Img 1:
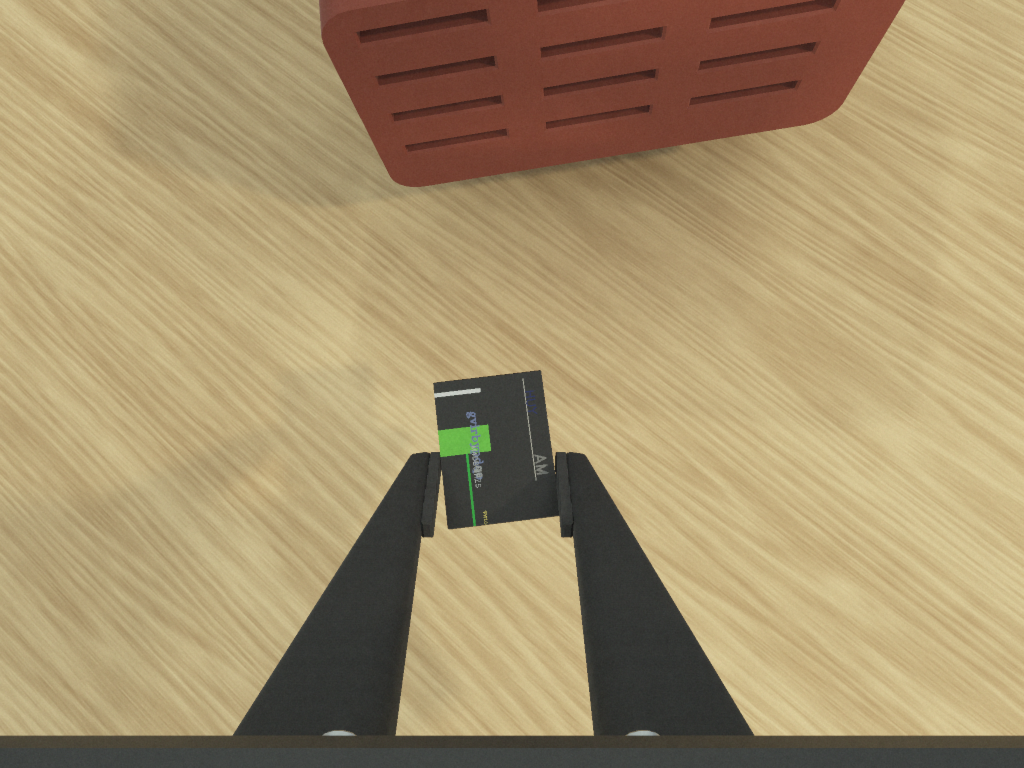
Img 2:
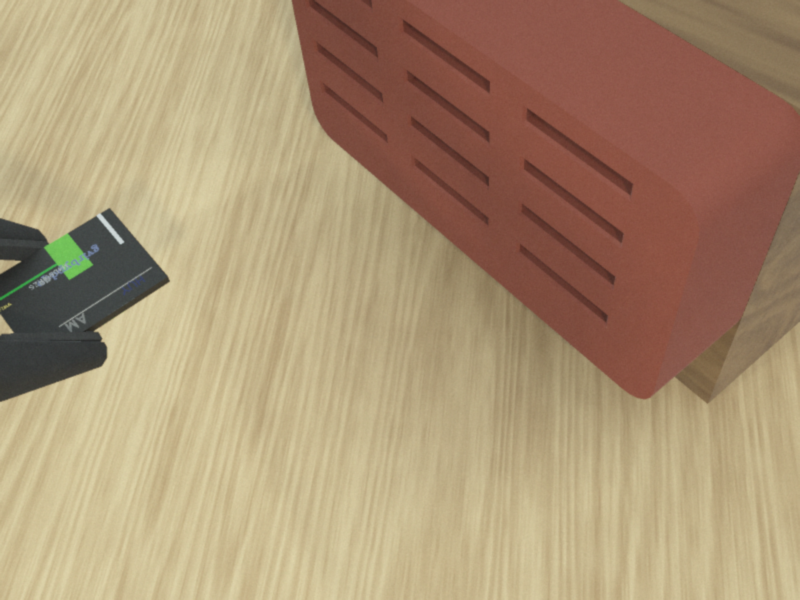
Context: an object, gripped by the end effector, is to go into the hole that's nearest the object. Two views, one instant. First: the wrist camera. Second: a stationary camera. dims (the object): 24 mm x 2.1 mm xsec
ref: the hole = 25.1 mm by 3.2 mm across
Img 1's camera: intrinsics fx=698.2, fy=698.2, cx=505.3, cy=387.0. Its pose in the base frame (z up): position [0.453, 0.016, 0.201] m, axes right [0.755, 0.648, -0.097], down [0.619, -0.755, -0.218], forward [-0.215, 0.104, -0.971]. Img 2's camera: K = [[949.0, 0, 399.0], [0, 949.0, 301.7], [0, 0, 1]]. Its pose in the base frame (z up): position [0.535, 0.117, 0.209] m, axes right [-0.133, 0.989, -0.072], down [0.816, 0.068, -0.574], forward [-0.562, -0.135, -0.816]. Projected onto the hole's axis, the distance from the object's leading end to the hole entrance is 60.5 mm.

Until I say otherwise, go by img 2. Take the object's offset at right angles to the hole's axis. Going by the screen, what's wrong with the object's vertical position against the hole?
It's high
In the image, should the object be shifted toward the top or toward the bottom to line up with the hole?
Toward the bottom
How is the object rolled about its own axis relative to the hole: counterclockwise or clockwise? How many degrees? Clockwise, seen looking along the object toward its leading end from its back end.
Clockwise, 5.4°
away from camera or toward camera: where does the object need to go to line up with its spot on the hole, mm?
away from camera, 2 mm
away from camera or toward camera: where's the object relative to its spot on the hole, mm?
toward camera, 2 mm
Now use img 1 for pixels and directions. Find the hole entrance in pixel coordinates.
[456, 142]
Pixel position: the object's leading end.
[487, 377]
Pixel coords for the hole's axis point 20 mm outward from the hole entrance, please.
[464, 216]
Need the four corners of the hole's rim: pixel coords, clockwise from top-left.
[404, 146], [506, 129], [507, 137], [407, 153]
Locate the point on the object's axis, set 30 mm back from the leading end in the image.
[503, 513]
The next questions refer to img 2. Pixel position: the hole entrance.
[353, 113]
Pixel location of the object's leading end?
[139, 243]
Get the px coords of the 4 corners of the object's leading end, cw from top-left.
[109, 207], [168, 276], [170, 281], [112, 213]
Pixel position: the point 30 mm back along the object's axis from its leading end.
[17, 320]
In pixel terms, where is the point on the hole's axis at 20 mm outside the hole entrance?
[287, 155]
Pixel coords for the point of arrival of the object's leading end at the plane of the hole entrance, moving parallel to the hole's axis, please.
[354, 108]
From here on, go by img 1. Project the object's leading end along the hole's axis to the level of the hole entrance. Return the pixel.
[458, 136]
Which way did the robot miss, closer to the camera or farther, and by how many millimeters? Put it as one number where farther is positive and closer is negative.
-2 mm
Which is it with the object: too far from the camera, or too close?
Too close to the camera, 2 mm.
